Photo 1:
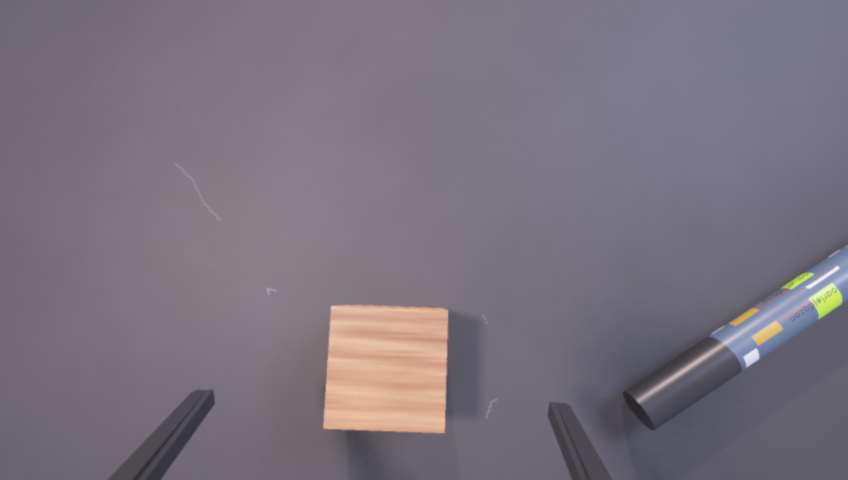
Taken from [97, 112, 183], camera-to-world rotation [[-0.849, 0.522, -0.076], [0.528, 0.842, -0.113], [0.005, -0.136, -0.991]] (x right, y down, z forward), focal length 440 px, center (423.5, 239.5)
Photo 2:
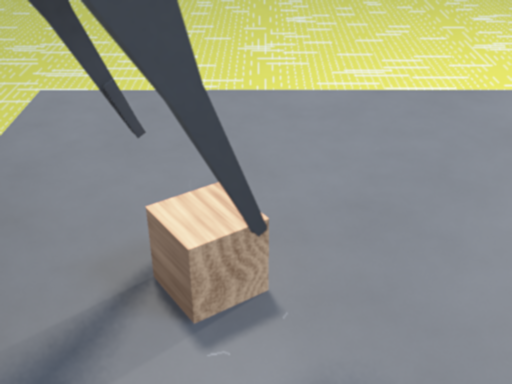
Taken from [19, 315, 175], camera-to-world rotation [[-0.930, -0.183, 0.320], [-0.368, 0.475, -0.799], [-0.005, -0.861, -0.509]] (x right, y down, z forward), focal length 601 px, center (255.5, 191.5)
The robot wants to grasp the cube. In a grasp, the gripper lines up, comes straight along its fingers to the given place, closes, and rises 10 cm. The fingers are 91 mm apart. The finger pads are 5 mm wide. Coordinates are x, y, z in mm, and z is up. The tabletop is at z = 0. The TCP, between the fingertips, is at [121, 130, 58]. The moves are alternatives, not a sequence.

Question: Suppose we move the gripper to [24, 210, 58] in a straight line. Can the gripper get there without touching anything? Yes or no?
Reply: Yes

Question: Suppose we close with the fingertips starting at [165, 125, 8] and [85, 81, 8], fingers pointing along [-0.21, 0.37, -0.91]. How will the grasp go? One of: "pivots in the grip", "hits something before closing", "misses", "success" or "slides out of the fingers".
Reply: slides out of the fingers

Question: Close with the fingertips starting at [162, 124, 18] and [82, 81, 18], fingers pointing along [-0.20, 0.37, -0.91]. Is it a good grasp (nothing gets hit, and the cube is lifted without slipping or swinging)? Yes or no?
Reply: No

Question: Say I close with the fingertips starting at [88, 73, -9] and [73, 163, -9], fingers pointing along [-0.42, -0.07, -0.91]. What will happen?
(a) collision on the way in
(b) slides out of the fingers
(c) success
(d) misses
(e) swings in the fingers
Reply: a

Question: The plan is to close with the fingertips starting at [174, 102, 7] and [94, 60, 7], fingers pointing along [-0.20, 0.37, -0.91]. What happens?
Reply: The fingers miss it, and close on air.

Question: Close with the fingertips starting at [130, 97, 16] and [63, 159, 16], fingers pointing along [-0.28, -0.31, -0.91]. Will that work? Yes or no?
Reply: Yes

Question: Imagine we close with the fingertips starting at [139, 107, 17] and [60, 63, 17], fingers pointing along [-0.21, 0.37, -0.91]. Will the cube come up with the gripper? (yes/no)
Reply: no
